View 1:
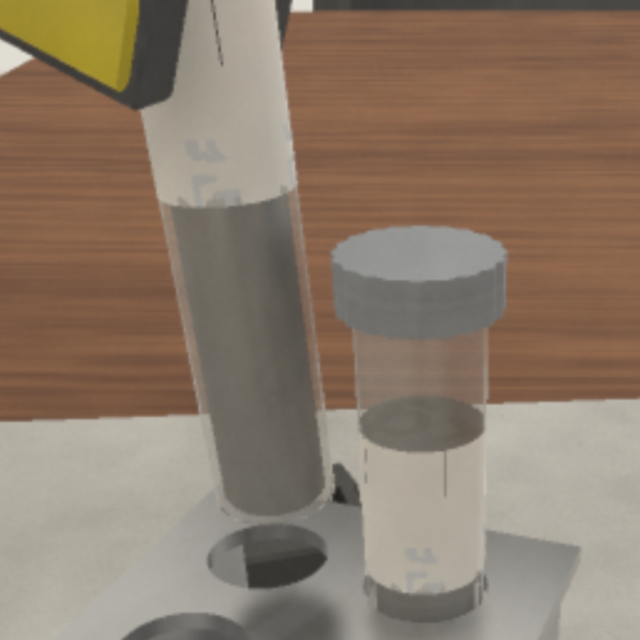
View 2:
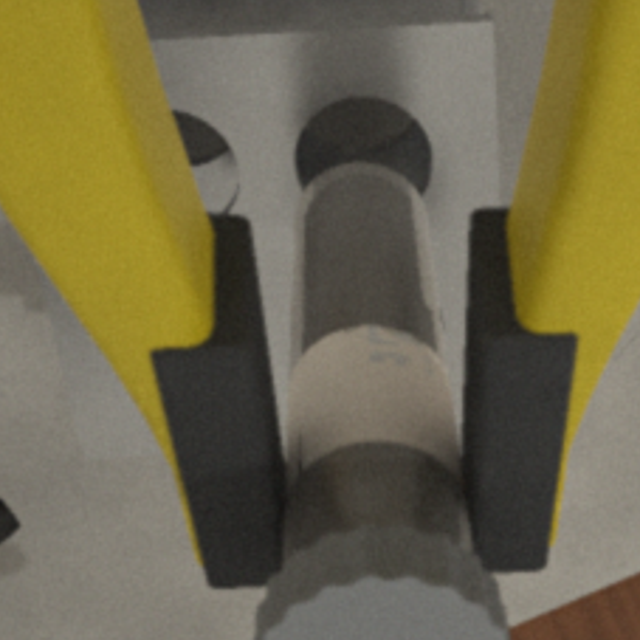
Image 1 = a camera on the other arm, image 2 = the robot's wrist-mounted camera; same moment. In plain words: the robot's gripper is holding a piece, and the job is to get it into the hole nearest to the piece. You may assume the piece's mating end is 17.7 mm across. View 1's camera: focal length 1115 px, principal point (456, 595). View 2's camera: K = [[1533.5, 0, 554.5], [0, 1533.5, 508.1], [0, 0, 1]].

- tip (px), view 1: (276, 498)
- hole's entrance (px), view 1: (268, 555)
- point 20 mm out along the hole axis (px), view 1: (255, 441)
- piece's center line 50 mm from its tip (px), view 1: (221, 149)
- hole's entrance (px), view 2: (364, 162)
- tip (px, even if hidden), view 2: (361, 222)
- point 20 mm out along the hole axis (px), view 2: (368, 231)
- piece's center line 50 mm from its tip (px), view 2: (371, 420)
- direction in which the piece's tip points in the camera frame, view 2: [-0.12, -0.57, 0.81]
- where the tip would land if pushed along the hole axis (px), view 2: (358, 183)
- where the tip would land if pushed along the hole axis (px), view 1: (283, 561)

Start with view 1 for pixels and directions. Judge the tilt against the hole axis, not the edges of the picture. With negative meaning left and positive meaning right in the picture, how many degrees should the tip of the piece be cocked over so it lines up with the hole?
-2.6°

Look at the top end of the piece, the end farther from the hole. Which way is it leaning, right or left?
Left

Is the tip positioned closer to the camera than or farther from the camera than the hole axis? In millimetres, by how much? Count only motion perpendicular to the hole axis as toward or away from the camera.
closer, 2.4 mm

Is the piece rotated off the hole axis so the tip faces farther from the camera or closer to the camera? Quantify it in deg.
closer, 1.3 degrees

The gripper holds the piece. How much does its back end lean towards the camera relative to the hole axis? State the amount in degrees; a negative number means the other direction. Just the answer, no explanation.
-1.3
